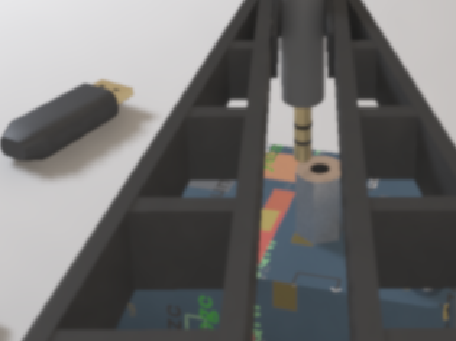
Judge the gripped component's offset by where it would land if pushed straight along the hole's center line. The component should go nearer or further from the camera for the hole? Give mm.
Further, 1.8 mm.

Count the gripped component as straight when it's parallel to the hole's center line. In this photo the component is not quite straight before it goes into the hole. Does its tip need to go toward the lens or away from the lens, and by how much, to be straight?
Toward the lens, 6.2°

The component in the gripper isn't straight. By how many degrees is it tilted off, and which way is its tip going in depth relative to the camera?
6.2°, tip away from the camera

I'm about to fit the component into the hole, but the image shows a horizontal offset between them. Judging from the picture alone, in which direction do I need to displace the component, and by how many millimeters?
Right, 3.3 mm.
